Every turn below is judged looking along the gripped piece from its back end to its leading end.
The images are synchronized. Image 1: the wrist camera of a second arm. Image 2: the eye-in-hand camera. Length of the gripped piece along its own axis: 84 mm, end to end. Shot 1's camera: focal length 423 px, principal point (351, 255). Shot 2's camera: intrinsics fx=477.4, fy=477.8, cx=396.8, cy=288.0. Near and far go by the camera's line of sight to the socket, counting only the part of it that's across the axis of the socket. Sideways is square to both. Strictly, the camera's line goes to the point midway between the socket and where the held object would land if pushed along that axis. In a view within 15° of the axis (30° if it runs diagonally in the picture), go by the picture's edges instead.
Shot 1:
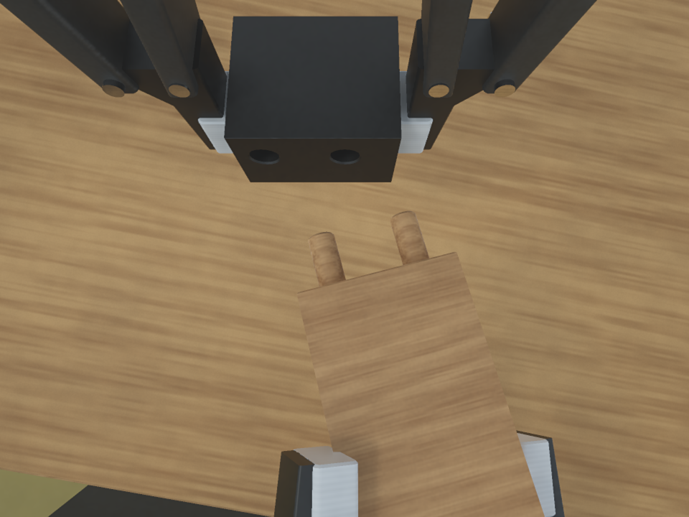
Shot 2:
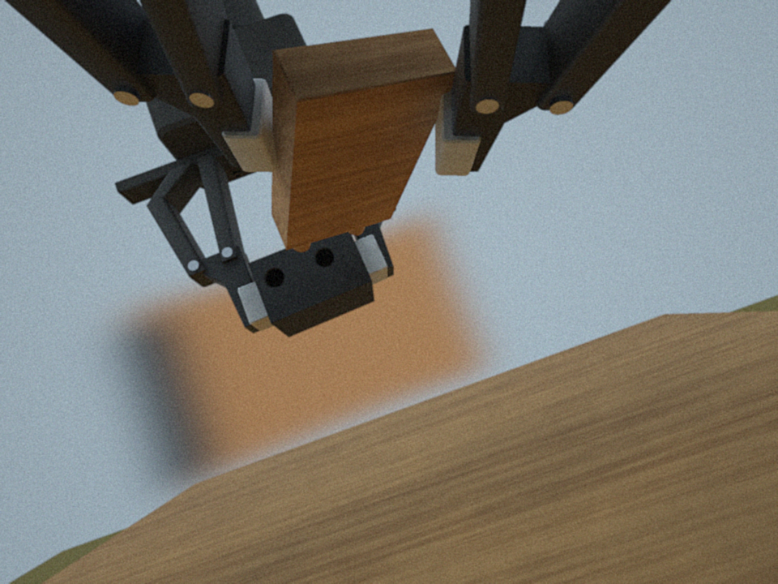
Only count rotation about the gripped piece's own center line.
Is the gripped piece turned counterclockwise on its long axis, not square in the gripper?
yes

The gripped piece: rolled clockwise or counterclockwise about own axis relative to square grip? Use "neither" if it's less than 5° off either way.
counterclockwise
